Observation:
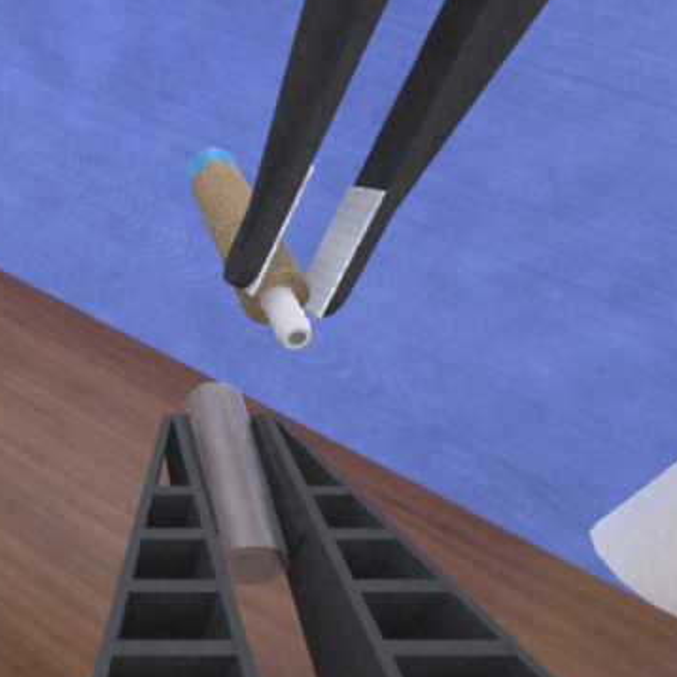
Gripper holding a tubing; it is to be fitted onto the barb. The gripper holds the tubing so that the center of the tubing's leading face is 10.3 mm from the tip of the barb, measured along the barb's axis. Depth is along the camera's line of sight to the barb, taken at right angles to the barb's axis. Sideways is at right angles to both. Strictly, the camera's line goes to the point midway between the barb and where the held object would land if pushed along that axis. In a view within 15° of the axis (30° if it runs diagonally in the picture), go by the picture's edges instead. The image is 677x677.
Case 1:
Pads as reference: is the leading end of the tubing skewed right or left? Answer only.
right
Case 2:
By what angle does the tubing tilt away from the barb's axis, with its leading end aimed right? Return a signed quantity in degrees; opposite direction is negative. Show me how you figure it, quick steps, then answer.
Leading end at (212, 401)
30 mm back along its center line: (241, 527)
If it were straight, that would be at (249, 526)
The difference has a component of 7.6 px left
At about 6.06 px/mm, that's 7.6 / 6.06 = 1.3 mm
Its tail end leans asin(1.3 / 30) = 2° that way, so its leading end points right
Answer: 2
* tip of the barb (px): (297, 338)
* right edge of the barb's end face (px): (311, 333)
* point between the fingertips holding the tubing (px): (215, 432)
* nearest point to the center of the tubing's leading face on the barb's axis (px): (313, 370)
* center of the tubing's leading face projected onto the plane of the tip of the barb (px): (203, 368)
